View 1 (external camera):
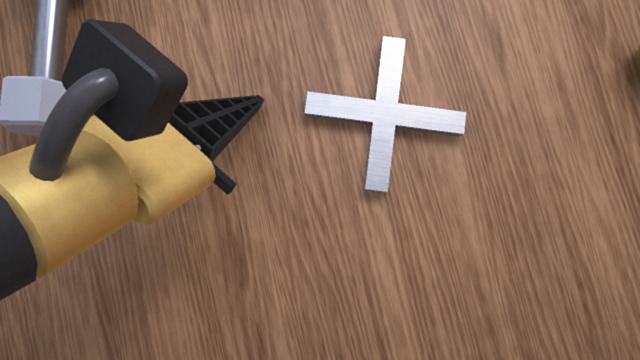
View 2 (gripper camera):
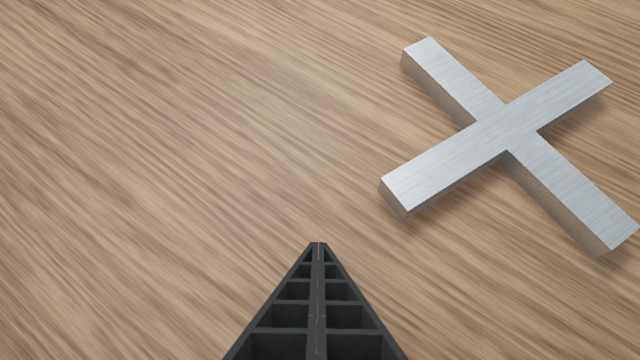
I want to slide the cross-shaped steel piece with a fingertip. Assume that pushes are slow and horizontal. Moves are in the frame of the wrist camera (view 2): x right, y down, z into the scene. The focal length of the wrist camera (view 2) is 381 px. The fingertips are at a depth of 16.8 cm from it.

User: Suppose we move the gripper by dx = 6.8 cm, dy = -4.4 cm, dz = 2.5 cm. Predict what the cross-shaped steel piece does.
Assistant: It slides along with almost no turn.
